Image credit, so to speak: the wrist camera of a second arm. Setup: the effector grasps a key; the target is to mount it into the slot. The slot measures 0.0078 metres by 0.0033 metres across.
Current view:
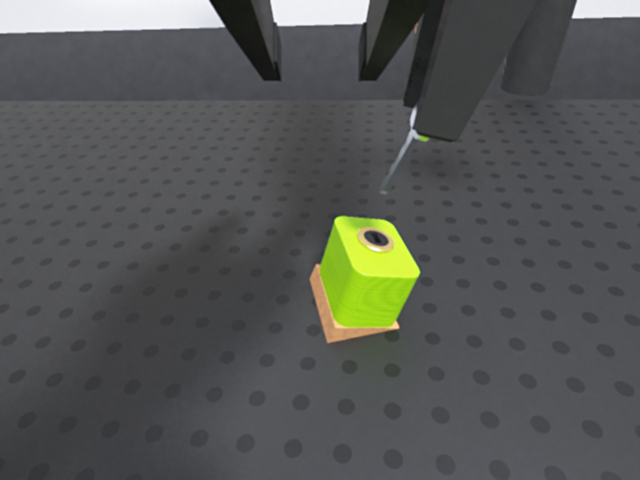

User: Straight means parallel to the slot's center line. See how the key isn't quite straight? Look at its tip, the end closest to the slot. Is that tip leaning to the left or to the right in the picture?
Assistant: Left

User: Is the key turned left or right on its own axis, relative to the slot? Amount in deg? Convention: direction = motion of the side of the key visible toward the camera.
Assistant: Hard to tell from this view: somewhere between 29 degrees left and 0 degrees. I'd look again from closer, or from another side.

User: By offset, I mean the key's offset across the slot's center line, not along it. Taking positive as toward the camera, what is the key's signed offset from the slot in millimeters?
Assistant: +6.7 mm

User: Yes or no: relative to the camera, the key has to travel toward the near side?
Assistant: No

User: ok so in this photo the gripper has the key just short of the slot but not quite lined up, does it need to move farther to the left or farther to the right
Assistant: farther to the right

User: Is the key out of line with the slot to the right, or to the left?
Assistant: left
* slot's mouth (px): (376, 238)
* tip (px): (382, 192)
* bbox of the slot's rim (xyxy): [370, 233, 381, 243]
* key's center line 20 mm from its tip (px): (403, 154)
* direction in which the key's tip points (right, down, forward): [-0.35, 0.72, 0.60]
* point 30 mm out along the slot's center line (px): (397, 186)
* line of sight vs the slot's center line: 58 degrees
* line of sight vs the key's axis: 62 degrees
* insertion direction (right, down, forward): [-0.24, 0.79, 0.57]
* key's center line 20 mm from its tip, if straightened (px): (397, 151)
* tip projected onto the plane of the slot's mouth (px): (363, 241)
